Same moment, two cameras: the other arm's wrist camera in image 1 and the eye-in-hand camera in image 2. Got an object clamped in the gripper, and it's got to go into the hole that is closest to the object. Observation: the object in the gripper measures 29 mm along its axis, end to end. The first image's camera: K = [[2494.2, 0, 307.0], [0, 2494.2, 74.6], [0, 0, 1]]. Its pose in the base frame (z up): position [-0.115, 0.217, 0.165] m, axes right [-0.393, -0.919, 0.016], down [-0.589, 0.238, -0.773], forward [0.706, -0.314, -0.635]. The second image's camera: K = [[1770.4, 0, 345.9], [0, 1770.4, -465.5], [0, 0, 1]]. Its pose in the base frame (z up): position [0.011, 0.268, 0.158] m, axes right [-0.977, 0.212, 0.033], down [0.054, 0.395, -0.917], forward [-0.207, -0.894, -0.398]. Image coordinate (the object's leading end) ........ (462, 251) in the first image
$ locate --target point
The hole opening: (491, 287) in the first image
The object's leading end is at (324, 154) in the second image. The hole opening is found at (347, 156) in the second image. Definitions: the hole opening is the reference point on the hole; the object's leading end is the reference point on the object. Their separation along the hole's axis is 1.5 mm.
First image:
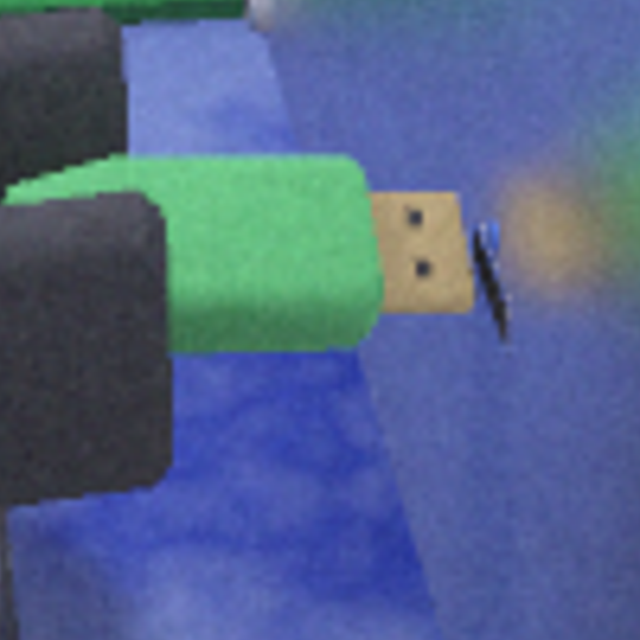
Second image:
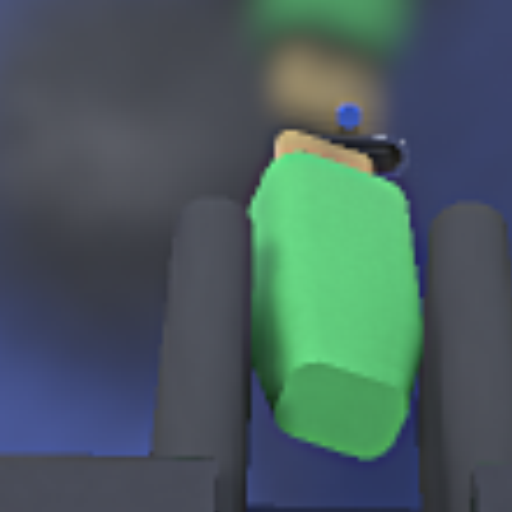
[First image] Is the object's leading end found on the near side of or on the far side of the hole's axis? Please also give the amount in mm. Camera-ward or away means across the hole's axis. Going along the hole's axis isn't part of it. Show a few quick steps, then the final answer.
The first image: tip at (462, 251), hole at (491, 287)
The second image: tip at (324, 154), hole at (347, 156)
Let g be the gap along the axis, d the offset away from the first image's camera, and s the offset downward in the first image
s ≈ -2.5 mm
In the first image it looks 1.5 mm out along the axis: 0.97 g + 0.22 d = 1.5
In the second image it looks -1.8 mm across the axis (right is positive): -0.74 d + 0.68 s = -1.8
Solving: g = 1.5 mm, d = 0.1 mm
Final answer: far side, 0.1 mm

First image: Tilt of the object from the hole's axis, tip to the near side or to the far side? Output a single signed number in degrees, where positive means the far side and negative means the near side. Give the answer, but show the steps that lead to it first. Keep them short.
If it were straight, the object would be seen about 78° from end-on
It's seen about 69° from end-on
Its rear end leans 78 - 69 = 9° to the near side, so its tip points to the far side
Final answer: +9

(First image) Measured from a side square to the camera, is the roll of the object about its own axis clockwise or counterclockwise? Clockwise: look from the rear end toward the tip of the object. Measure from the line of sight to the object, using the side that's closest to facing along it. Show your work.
Across its tip, its midline runs from (450, 193) to (473, 310)
Square to the camera, that would run from (460, 186) to (463, 316)
So it's rolled about 26° counterclockwise
Final answer: counterclockwise

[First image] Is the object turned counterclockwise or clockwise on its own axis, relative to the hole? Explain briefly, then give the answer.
Across its tip, its midline runs from (450, 193) to (473, 310)
Matched to the hole, that would run from (444, 208) to (480, 295)
So it's rolled about 21° clockwise
Final answer: clockwise

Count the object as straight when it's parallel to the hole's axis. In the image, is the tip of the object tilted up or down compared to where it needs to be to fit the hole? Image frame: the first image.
down

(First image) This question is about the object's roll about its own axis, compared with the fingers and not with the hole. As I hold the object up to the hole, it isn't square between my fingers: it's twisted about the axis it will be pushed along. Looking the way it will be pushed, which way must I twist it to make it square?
Counterclockwise

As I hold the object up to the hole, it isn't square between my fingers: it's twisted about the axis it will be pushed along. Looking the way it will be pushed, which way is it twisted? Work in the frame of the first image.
Clockwise
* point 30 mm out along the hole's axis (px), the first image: (17, 348)
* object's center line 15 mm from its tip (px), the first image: (233, 254)
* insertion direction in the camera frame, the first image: [0.98, -0.11, 0.16]
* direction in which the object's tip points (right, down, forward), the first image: [0.95, 0.01, 0.30]
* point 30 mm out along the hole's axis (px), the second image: (350, 487)
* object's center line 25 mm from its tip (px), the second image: (338, 369)
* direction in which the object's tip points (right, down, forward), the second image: [-0.05, -0.23, 0.97]
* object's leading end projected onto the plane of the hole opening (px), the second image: (324, 140)
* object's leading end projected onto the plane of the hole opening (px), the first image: (485, 248)
